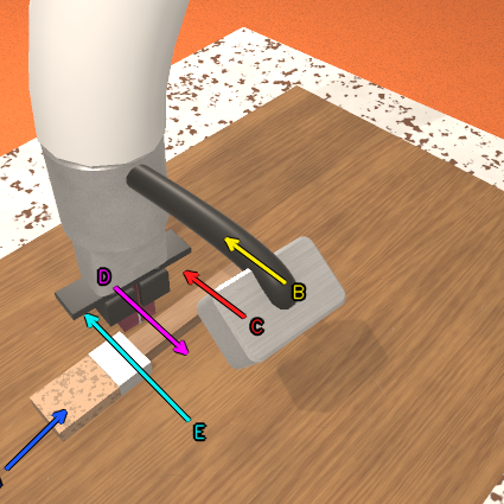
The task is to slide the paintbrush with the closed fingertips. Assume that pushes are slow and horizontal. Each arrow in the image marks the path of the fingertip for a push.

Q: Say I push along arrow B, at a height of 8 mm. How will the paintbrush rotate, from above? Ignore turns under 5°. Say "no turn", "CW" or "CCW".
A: CCW
